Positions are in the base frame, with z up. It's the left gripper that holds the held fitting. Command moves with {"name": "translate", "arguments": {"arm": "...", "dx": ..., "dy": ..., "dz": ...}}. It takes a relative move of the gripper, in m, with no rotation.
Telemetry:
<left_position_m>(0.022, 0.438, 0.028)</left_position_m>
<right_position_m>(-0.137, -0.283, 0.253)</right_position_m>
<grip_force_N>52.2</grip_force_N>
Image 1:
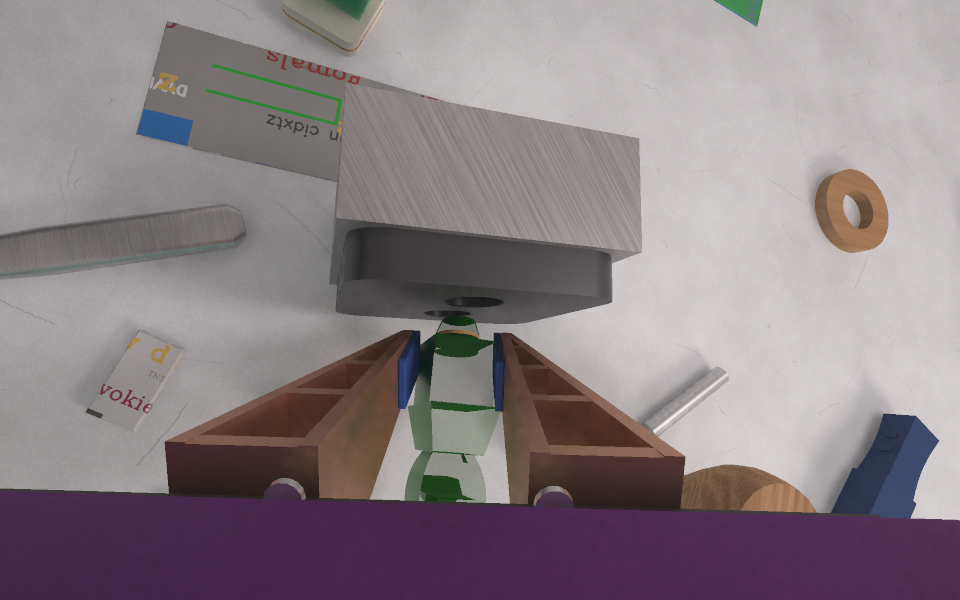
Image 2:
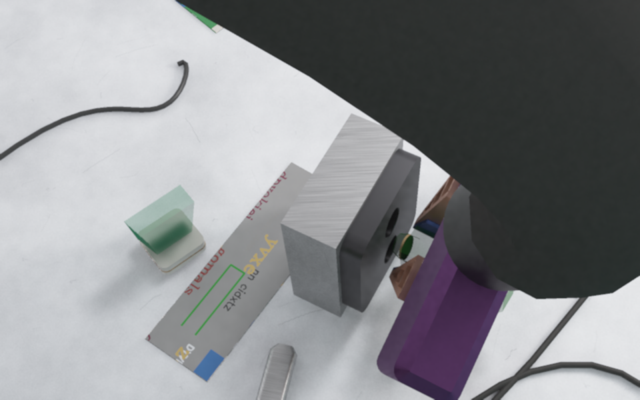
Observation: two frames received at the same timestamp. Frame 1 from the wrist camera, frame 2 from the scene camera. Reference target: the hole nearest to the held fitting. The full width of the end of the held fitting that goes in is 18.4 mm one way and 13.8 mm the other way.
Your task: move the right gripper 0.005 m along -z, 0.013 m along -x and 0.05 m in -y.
{"name": "translate", "arguments": {"arm": "right", "dx": -0.013, "dy": -0.050, "dz": -0.005}}
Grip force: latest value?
52.2 N
